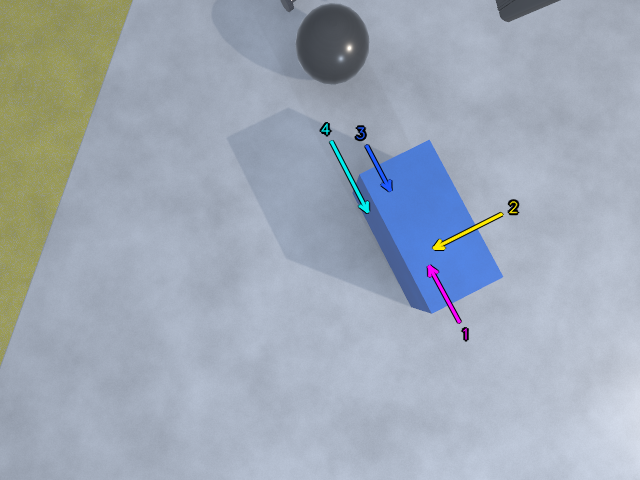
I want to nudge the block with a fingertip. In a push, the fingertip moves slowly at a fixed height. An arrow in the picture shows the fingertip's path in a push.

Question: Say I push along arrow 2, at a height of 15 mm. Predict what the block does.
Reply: It slides, and turns clockwise by about 15° (seen from above).
